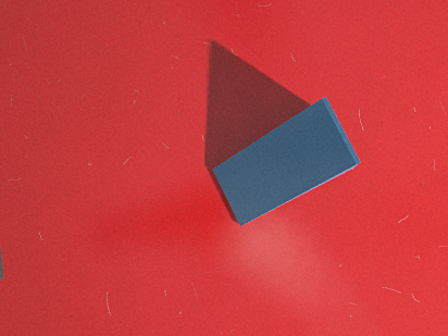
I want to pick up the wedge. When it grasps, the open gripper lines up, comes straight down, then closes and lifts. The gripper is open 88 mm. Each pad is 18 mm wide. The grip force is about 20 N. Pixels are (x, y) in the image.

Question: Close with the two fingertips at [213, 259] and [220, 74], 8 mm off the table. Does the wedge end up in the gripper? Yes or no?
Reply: No
